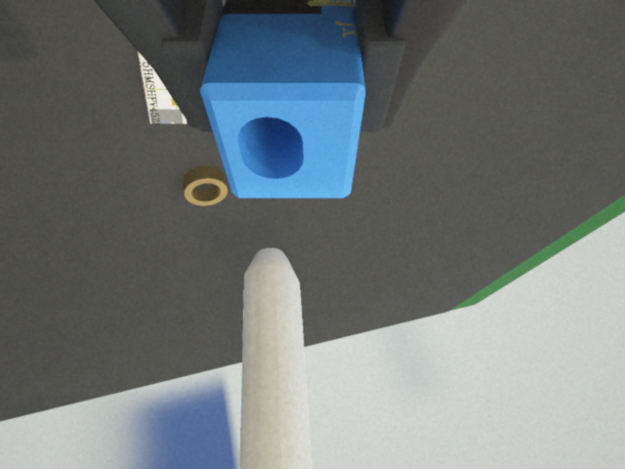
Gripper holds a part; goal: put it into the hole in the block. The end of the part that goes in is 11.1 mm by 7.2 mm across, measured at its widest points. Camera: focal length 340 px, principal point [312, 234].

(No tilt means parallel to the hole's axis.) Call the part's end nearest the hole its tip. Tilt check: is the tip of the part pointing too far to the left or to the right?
left
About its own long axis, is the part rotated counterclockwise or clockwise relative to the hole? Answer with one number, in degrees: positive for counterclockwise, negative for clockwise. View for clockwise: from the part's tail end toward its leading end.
14
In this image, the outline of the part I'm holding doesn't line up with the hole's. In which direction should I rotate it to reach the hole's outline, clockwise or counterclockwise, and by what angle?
Clockwise, 14°.
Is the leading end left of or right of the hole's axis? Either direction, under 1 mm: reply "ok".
right
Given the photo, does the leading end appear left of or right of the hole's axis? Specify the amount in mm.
right, 1.6 mm
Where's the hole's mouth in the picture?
[271, 151]
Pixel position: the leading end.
[272, 258]
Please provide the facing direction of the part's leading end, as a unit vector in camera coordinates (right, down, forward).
[-0.08, -0.85, 0.53]
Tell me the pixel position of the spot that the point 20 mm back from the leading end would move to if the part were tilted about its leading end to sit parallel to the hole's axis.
[262, 393]
